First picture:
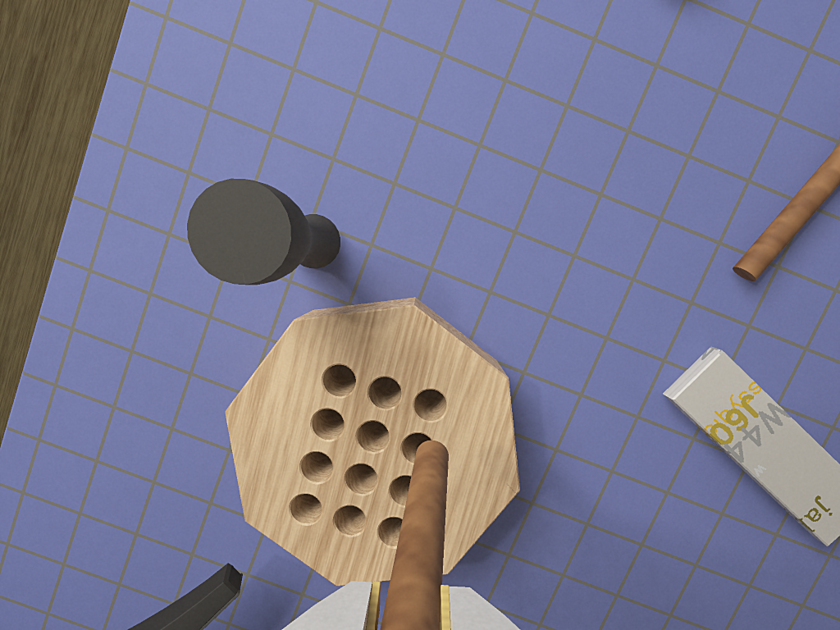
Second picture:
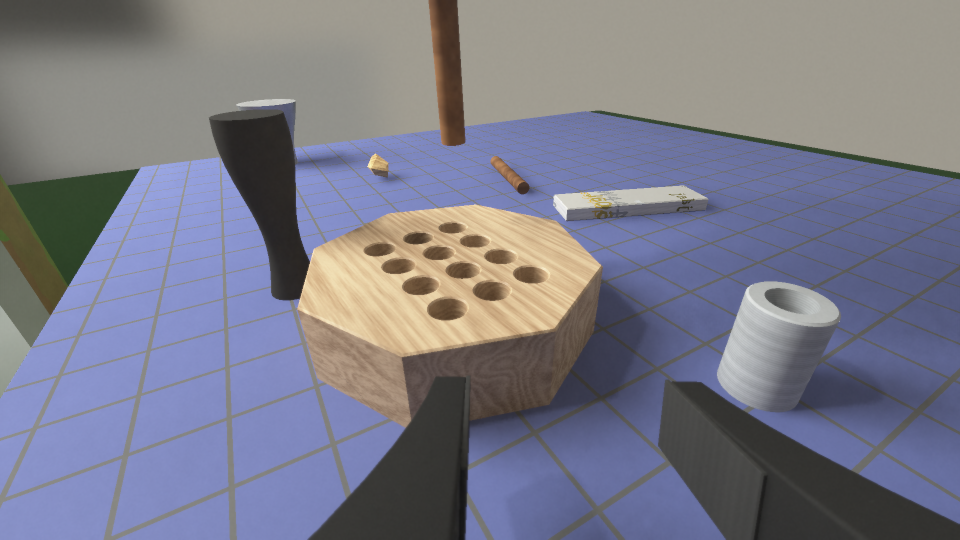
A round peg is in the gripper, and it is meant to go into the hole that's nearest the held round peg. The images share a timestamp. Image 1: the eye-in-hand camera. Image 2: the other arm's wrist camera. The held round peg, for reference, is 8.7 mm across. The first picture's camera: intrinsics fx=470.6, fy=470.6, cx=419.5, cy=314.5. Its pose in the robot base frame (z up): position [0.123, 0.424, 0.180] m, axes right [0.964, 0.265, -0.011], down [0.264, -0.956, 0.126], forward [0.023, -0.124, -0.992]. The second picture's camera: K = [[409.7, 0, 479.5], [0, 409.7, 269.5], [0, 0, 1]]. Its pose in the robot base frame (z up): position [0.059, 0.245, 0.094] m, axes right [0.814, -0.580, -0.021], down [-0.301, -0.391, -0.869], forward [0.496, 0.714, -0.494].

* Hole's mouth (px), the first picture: (430, 405)
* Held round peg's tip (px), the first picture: (432, 455)
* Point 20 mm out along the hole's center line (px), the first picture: (431, 427)
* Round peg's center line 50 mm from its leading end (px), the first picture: (414, 598)
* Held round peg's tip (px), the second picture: (453, 142)
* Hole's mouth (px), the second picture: (453, 227)
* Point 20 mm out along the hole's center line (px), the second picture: (450, 178)
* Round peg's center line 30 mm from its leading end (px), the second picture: (446, 48)
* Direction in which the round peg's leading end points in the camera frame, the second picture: [0.04, 0.83, 0.56]
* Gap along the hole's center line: 33.9 mm
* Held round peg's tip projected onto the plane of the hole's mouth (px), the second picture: (457, 228)
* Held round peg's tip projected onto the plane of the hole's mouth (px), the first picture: (430, 413)

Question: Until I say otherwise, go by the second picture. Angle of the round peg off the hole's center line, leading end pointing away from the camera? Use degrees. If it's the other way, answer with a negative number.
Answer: 4

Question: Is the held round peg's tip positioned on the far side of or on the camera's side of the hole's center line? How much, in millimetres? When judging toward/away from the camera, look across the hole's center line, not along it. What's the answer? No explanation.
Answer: Camera's side, 1.7 mm

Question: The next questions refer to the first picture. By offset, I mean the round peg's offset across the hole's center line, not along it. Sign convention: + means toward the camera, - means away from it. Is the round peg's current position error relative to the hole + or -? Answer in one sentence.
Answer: The error is -.

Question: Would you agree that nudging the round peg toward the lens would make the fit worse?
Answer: No

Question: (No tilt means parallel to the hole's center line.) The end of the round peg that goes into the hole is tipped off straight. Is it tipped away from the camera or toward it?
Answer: toward

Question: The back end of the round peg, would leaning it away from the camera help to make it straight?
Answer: No
